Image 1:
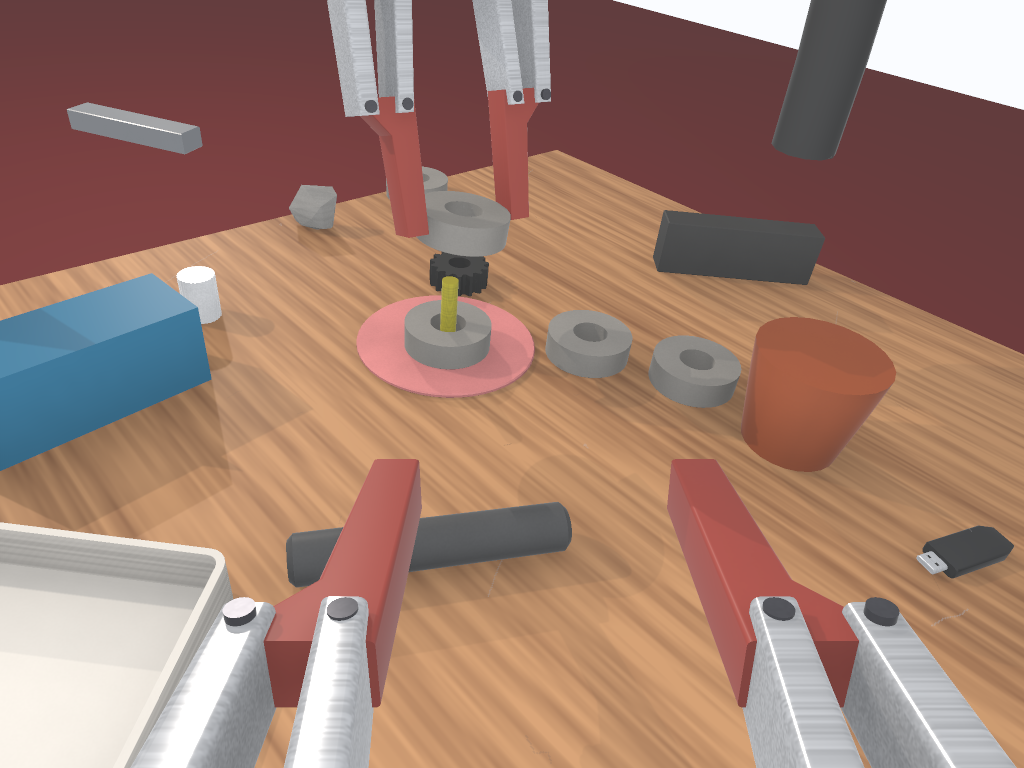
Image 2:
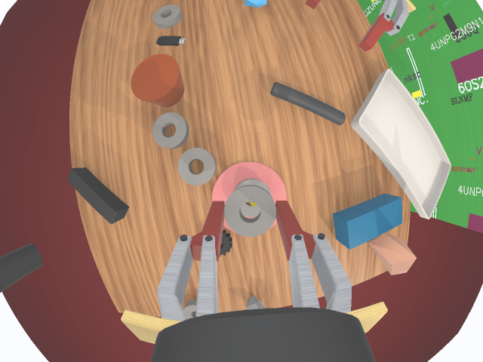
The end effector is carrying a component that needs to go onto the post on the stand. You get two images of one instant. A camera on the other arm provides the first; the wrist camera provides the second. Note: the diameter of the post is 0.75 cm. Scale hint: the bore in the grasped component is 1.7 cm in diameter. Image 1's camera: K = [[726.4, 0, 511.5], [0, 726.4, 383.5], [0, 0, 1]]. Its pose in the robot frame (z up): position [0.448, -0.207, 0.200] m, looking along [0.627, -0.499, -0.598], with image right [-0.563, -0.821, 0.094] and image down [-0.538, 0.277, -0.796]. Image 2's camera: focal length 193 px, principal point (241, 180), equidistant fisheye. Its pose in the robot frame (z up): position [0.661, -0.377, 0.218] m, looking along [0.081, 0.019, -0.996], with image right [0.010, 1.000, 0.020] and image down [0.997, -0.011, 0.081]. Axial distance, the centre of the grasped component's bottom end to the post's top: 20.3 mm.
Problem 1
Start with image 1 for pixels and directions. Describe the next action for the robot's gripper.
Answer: Tilt the component's back end 5° to the left and 3° toward the viewer, pivoting on its leading end. Move the component 4 mm toward the viewer. Then guide it straight on.

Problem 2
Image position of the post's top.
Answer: (450, 280)

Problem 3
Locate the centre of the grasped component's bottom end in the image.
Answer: (460, 236)

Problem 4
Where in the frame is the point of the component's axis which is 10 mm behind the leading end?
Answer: (463, 215)

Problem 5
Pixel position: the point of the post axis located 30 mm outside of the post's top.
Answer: (453, 218)

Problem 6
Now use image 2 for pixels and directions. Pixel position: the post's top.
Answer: (254, 202)

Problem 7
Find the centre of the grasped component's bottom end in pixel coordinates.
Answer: (250, 208)

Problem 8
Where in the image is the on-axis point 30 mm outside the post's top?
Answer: (257, 209)

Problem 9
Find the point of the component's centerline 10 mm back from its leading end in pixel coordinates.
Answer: (250, 211)

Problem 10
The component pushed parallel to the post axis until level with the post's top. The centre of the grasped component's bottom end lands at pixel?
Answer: (249, 204)

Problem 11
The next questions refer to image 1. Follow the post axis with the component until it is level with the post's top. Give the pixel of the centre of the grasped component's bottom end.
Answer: (457, 277)

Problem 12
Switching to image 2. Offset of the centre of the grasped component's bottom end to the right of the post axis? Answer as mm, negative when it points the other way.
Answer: -5

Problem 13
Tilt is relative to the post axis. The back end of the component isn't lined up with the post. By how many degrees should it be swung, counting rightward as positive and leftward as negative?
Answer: +5°

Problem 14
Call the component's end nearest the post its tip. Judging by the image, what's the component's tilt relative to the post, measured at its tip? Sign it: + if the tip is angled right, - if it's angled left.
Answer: 5°
